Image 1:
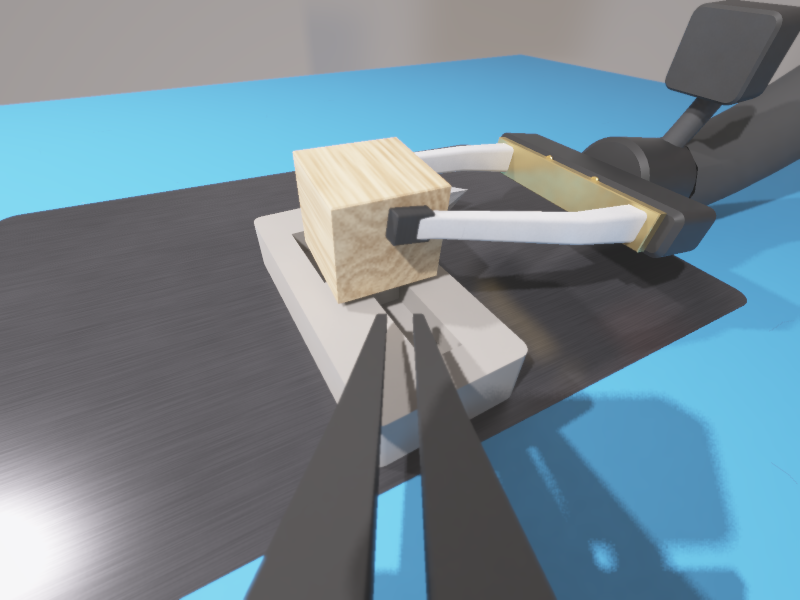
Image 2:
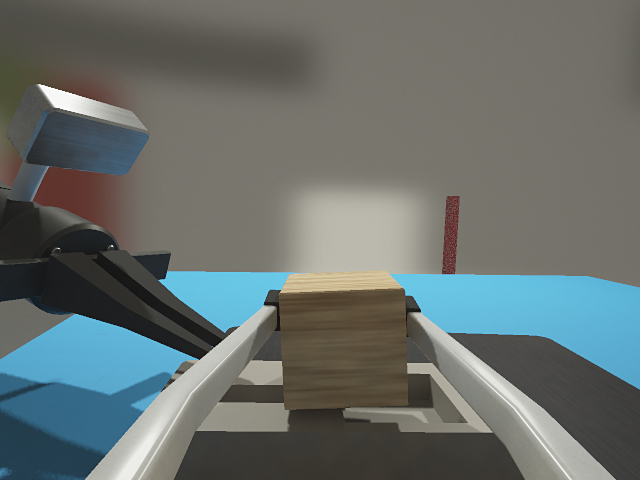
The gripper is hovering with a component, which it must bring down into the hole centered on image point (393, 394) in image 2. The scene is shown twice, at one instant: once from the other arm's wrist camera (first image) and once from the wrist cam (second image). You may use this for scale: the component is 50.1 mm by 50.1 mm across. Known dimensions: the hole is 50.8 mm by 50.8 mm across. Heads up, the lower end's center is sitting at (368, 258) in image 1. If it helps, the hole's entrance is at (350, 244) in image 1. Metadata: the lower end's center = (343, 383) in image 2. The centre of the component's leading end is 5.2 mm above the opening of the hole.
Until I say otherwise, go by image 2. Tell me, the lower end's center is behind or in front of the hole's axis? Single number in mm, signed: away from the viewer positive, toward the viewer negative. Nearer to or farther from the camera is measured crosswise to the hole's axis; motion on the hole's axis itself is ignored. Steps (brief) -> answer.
Image 2: lower end at (343, 383), hole at (393, 394)
Image 1: lower end at (368, 258), hole at (350, 244)
Let g be the gap along the axis, d the offset away from image 2's camera, and s the offset to the right in image 2
s ≈ -23.1 mm
In image 2 it looks 2.6 mm out along the axis: 0.91 g + 0.41 d + 0.02 s = 2.6
In image 1 it looks 8.5 mm across the axis (right is positive): -0.98 d - 0.2 s = 8.5
Solving: g = 5.1 mm, d = -4.0 mm
=> -4.0
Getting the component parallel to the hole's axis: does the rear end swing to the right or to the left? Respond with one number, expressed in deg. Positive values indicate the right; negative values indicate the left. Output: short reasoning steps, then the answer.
Lower end at (343, 383)
30 mm back along its center line: (340, 319)
If it were straight, that would be at (345, 319)
The difference has a component of 5.0 px to the left
At about 2.18 px/mm, that's 5.0 / 2.18 = 2.3 mm
Its rear end leans asin(2.3 / 30) = 4° that way, so its lower end points to the right
=> 4
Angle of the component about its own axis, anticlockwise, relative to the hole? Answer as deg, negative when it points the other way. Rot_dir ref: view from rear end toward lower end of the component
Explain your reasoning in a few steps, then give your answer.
Across its lower end, its midline runs from (290, 384) to (396, 381)
Matched to the hole, that would run from (290, 386) to (395, 379)
So it's rolled about 4° clockwise
=> -4
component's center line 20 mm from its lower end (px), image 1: (368, 224)
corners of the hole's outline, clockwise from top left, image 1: (291, 234), (370, 214), (413, 255), (324, 282)
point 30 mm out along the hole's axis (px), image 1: (347, 193)
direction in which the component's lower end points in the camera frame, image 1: [-0.06, 0.71, 0.71]
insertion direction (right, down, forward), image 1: [-0.03, 0.75, 0.66]
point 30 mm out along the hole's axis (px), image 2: (396, 331)
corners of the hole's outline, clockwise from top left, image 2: (334, 372), (429, 373), (468, 423), (345, 422)
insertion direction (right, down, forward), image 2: [-0.03, 1.00, 0.08]
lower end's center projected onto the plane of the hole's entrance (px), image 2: (342, 393)
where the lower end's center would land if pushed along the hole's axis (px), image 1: (368, 266)
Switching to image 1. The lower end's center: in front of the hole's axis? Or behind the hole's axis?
in front
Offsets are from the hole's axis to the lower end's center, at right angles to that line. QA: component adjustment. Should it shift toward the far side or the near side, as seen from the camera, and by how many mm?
Far side, 21.6 mm
